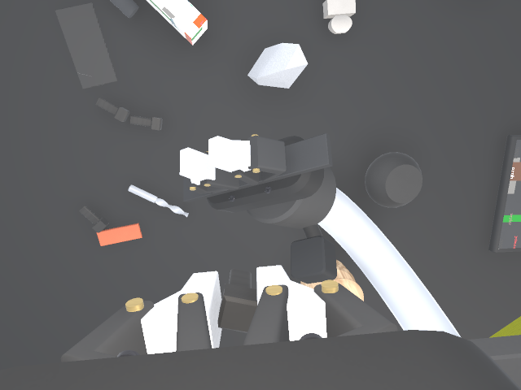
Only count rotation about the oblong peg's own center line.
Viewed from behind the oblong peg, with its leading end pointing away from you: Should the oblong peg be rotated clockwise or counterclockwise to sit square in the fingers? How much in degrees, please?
18° counterclockwise
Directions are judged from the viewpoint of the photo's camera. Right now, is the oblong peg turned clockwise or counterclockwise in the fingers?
clockwise
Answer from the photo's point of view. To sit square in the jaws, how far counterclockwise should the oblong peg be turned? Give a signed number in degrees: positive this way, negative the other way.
+18
